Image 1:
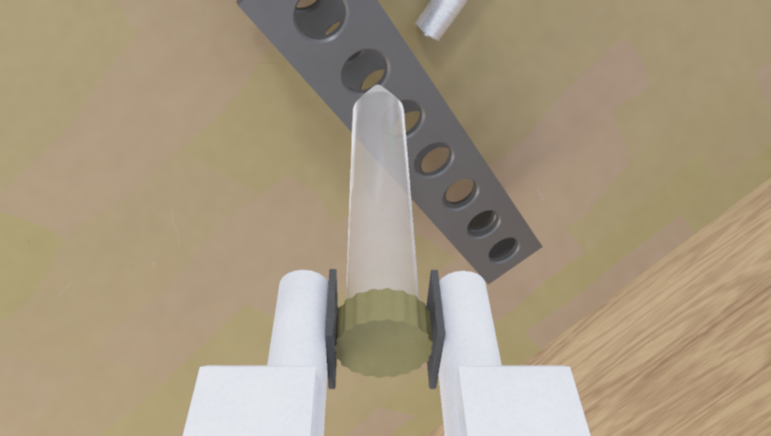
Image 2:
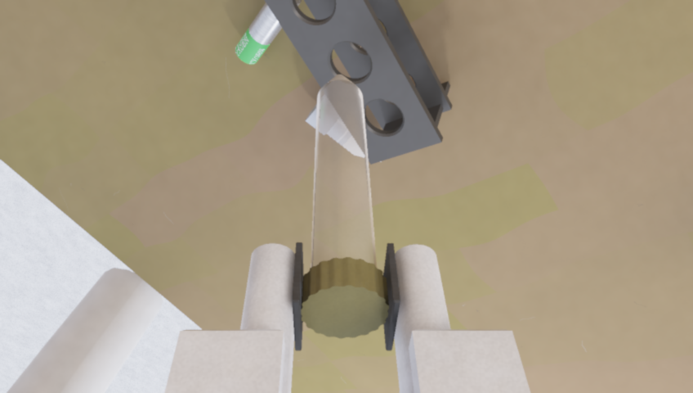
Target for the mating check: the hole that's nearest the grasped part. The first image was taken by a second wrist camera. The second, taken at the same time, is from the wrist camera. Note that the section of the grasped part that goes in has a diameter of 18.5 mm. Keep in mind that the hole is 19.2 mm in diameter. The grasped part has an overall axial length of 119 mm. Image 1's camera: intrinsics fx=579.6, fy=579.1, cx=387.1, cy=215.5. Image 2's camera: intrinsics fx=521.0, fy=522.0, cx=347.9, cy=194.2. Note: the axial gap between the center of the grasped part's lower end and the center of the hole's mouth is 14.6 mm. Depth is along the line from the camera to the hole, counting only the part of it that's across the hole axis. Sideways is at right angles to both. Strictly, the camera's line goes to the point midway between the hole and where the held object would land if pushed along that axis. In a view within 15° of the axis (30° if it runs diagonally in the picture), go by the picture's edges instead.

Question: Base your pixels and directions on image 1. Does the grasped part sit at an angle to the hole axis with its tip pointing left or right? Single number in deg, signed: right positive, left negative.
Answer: +16
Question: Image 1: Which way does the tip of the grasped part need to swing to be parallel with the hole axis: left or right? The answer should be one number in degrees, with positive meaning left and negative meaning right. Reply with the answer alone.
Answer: +16
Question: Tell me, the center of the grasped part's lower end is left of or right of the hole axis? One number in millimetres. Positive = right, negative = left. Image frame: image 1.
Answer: 0.0
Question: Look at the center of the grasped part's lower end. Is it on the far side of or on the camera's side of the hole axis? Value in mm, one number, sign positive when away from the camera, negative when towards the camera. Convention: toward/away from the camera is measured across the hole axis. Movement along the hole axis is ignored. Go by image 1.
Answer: 0.0
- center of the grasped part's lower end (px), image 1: (377, 90)
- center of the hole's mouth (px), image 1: (366, 73)
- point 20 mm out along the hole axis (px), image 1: (382, 97)
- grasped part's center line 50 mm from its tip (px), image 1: (379, 169)
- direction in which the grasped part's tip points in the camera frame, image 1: [-0.02, -0.67, 0.74]
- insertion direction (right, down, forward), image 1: [-0.34, -0.63, 0.70]
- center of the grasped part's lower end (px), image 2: (339, 79)
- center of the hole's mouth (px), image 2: (349, 63)
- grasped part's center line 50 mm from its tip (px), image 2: (341, 150)
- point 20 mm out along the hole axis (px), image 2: (335, 85)
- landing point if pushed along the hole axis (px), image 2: (349, 63)
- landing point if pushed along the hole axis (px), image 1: (366, 72)
